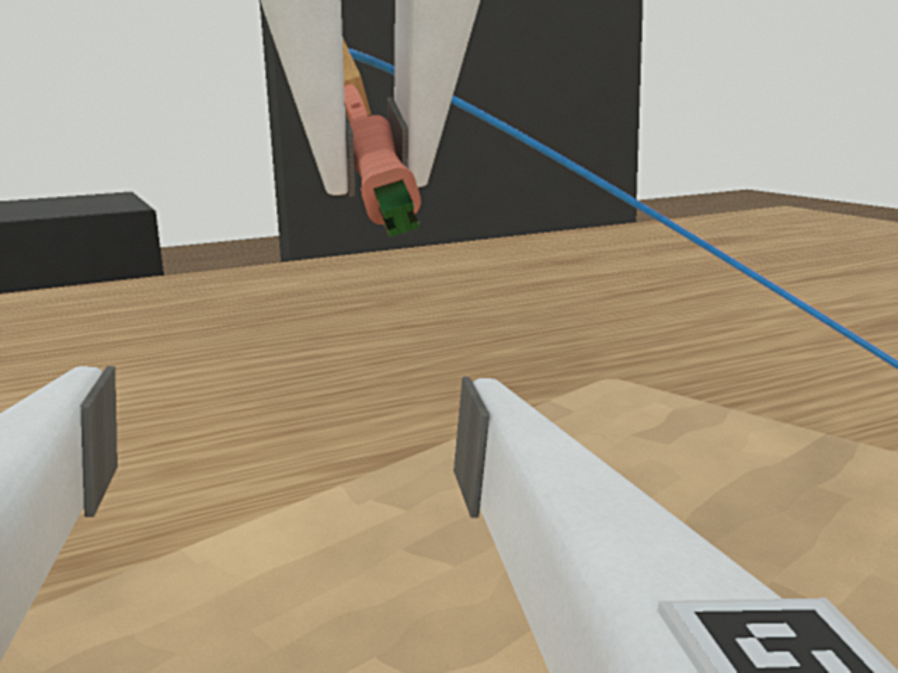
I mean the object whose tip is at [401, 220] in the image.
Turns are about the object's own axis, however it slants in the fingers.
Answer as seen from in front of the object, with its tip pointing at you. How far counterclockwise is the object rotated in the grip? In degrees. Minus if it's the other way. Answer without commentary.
14
